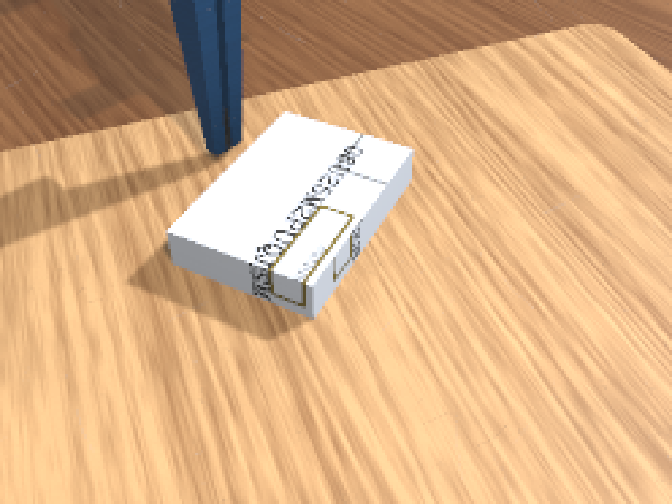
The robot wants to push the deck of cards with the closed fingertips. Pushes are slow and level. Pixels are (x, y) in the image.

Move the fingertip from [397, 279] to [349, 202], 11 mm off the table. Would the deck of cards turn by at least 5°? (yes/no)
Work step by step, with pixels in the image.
In the image, it goes mostly up.
The center of mass is at [297, 204]. Projected to the push's height, it's at [297, 199].
The push's line passes right of the center of mass.
Pushing up, right of the center of mass, turns it counterclockwise.
Answer: yes
